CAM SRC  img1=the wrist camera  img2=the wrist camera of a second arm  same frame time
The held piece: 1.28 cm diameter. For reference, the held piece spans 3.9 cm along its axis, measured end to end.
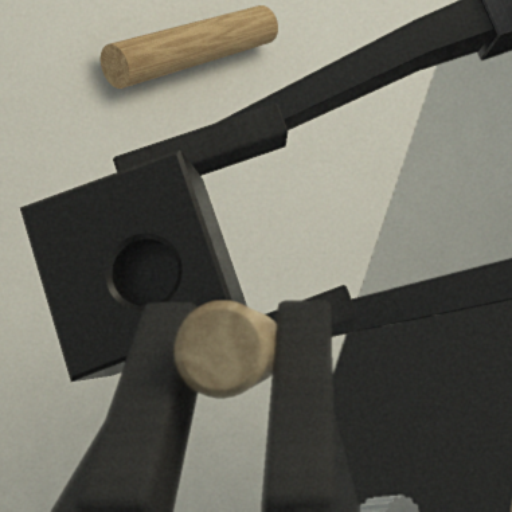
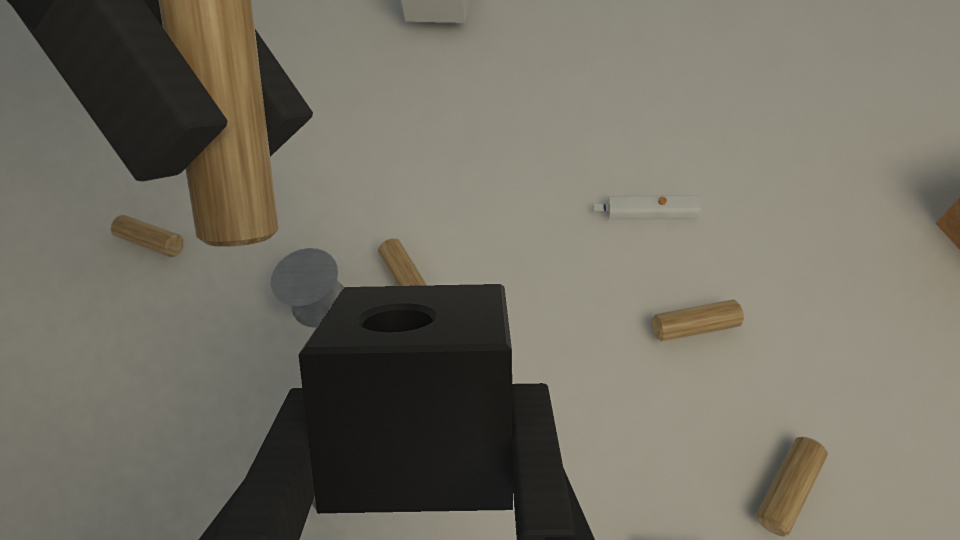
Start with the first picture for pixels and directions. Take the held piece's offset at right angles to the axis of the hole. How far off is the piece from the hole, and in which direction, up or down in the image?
15.2 mm down
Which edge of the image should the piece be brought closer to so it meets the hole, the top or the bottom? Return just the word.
top
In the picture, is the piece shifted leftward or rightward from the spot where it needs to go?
It's shifted rightward.
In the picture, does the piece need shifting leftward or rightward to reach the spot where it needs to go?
It needs shifting leftward.
